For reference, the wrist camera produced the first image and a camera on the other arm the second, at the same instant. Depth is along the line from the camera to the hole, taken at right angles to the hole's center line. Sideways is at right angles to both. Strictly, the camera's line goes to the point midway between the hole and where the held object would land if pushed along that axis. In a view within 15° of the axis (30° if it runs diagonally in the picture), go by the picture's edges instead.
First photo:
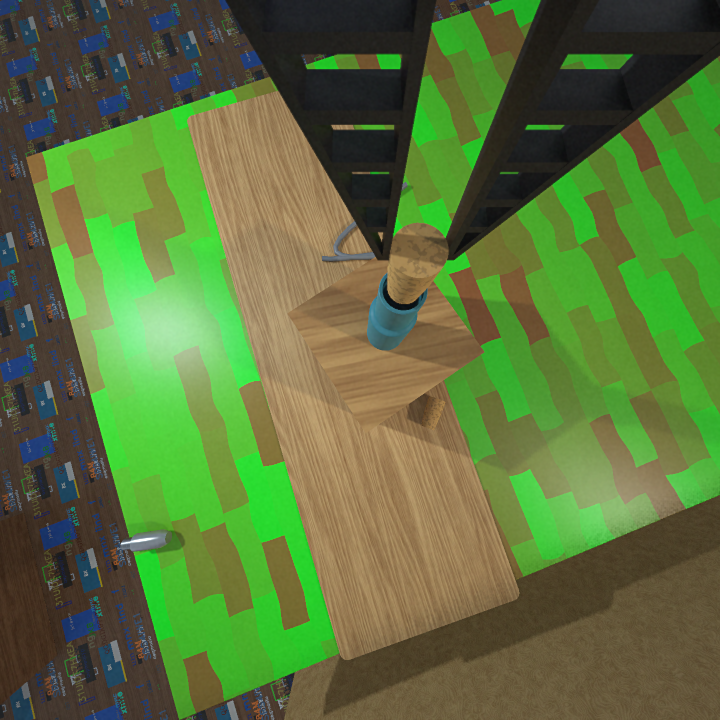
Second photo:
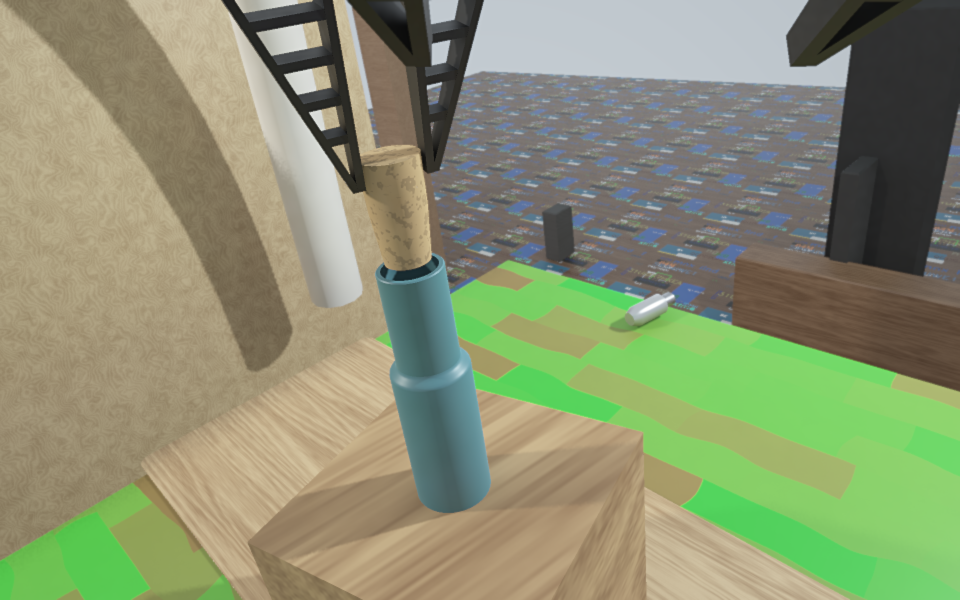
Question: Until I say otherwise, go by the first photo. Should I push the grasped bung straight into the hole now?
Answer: Yes. It's lined up and straight, so guide it straight in.
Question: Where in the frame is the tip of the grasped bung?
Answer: (404, 287)
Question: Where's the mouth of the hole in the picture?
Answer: (403, 290)
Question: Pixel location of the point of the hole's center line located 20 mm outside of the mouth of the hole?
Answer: (410, 272)
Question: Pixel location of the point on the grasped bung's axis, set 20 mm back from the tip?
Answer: (411, 269)
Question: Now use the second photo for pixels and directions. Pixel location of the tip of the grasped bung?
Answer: (408, 259)
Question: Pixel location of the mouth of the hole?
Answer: (409, 266)
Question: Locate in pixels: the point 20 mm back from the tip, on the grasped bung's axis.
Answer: (396, 201)
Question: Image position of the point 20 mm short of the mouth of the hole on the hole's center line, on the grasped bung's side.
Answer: (397, 209)
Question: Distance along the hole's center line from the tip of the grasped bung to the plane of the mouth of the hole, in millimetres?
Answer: 2.7 mm
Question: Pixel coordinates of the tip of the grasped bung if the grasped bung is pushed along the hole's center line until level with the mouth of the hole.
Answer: (409, 266)
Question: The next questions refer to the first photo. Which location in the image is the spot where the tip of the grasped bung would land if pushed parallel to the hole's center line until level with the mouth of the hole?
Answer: (403, 289)
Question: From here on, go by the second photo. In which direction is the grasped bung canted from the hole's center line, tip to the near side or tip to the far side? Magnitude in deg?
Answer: far side, 0.3 deg
